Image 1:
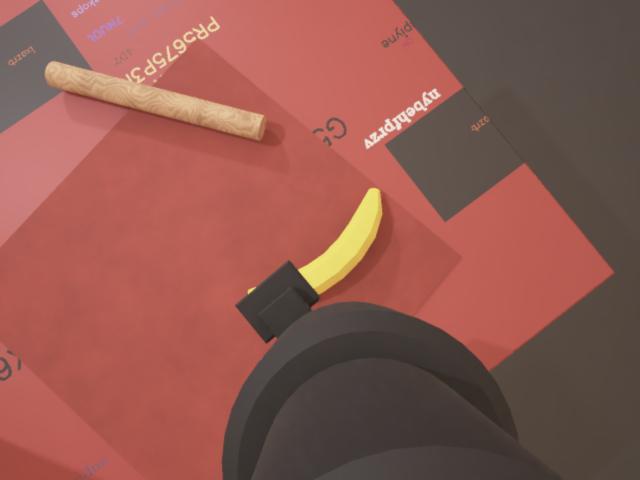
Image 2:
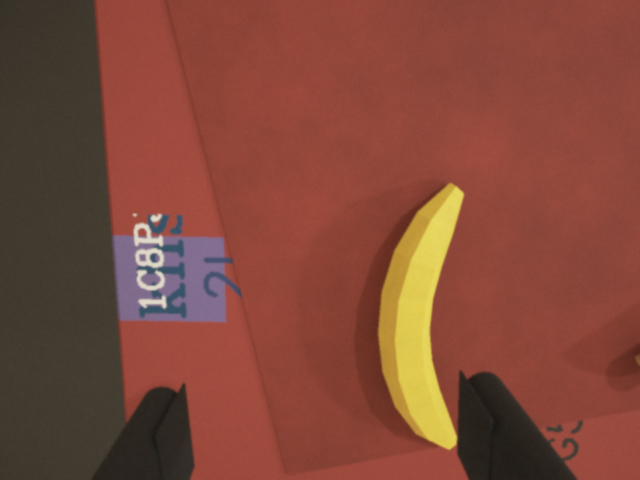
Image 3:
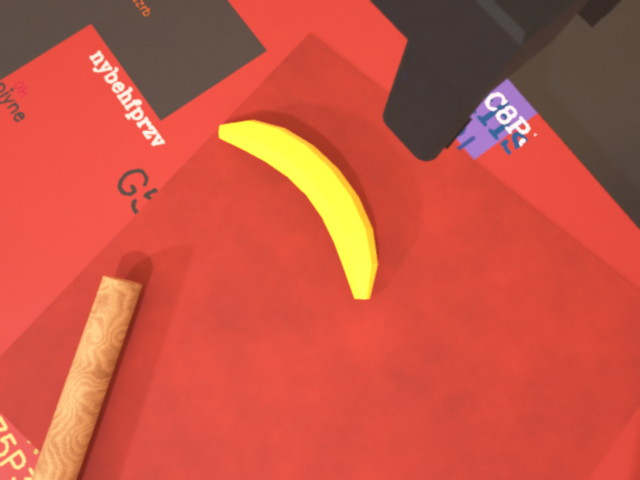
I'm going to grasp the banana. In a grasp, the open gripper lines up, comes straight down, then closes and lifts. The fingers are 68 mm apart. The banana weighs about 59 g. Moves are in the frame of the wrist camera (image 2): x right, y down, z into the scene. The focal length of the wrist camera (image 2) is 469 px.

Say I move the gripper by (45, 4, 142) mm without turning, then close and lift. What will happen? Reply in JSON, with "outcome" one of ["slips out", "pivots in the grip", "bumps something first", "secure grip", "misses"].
{"outcome": "secure grip"}

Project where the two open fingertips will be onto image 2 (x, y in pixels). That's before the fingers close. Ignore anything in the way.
(340, 332) and (462, 326)

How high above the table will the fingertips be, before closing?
8 mm

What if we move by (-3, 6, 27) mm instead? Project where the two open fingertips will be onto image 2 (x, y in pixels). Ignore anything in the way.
(205, 409) and (423, 399)

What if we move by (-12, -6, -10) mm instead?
(126, 417) and (417, 403)
